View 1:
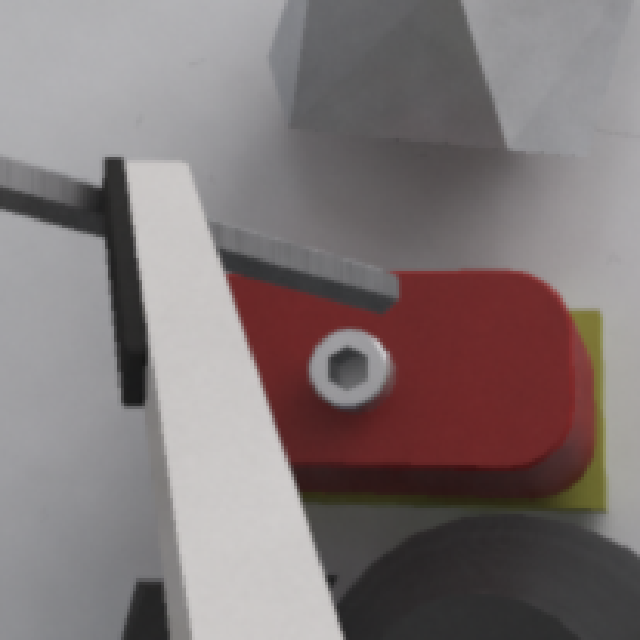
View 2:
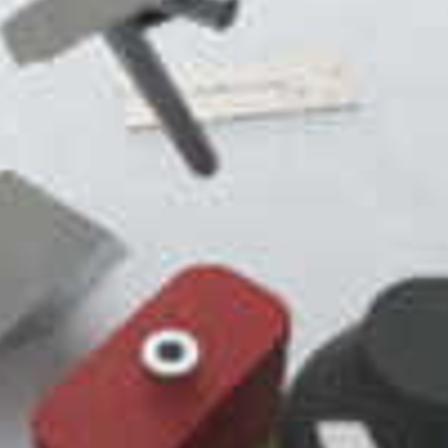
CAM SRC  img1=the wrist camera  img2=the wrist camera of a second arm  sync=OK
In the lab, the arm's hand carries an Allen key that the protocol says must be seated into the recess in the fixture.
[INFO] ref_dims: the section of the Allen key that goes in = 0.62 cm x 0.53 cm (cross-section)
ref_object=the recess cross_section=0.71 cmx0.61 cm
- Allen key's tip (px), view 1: (383, 291)
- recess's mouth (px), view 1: (347, 368)
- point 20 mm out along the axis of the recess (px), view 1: (318, 341)
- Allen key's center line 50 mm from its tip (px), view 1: (98, 210)
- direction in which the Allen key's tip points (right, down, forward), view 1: [0.76, 0.24, 0.60]
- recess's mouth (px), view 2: (170, 351)
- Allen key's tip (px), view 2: (205, 166)
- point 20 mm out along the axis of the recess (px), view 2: (171, 287)
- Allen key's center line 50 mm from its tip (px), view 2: (127, 39)
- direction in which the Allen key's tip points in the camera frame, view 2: [0.33, 0.25, 0.91]
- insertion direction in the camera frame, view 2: [0.04, 0.61, 0.79]
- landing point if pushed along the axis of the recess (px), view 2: (201, 310)
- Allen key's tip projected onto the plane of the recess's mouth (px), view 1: (437, 355)
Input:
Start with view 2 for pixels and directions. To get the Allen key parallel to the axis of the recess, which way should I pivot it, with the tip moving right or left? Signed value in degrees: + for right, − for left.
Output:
-15
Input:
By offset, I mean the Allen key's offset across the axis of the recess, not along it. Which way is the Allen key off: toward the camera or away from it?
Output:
Away from the camera, 11.8 mm.
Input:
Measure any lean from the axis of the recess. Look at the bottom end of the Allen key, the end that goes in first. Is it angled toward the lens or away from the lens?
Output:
away
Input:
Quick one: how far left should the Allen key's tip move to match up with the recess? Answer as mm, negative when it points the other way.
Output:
6.5
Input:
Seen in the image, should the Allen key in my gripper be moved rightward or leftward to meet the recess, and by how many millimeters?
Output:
Leftward, 6.5 mm
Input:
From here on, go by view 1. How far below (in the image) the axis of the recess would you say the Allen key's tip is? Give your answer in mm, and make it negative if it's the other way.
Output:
-0.9
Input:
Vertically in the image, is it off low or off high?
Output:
High
